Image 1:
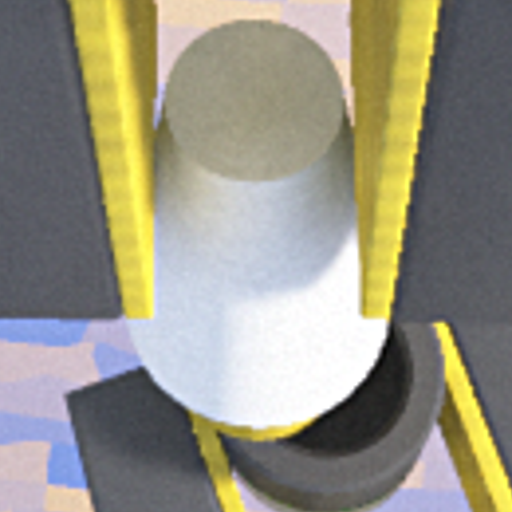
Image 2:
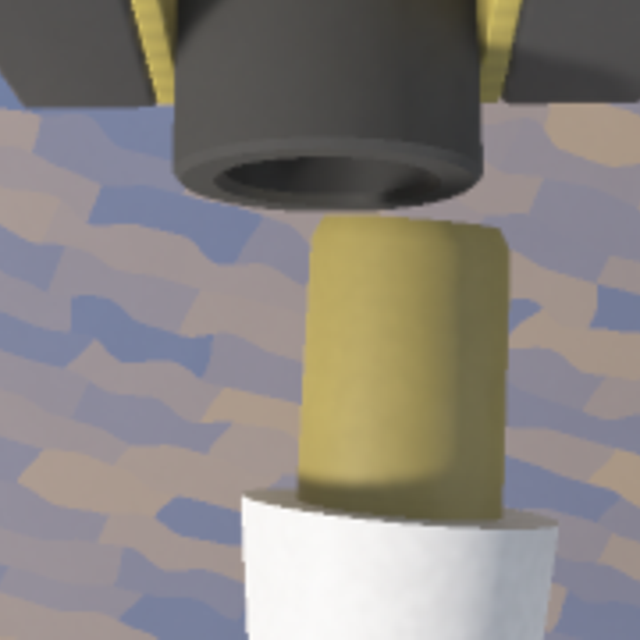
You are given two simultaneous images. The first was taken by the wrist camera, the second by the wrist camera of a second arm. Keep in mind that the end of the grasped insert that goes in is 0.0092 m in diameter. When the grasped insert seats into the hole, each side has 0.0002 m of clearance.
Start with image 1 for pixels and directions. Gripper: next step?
Tilt the grasped insert's rear end 9 degrees down in the image, pivoting on its leading end. Shift the grasped insert 4 mm right. Then guide it straight in.
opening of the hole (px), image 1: (324, 368)
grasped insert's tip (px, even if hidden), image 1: (255, 368)
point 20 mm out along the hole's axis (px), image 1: (329, 309)
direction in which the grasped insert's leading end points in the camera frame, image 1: [0.09, 0.49, 0.87]
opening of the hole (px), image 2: (327, 182)
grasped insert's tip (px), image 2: (411, 222)
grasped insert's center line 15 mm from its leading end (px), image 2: (395, 570)
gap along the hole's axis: 2 mm
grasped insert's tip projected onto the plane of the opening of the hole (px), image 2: (410, 188)
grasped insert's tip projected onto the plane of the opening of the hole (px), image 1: (256, 372)

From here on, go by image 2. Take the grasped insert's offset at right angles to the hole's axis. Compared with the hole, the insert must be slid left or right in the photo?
Left

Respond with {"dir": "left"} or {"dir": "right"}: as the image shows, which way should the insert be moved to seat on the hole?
{"dir": "left"}
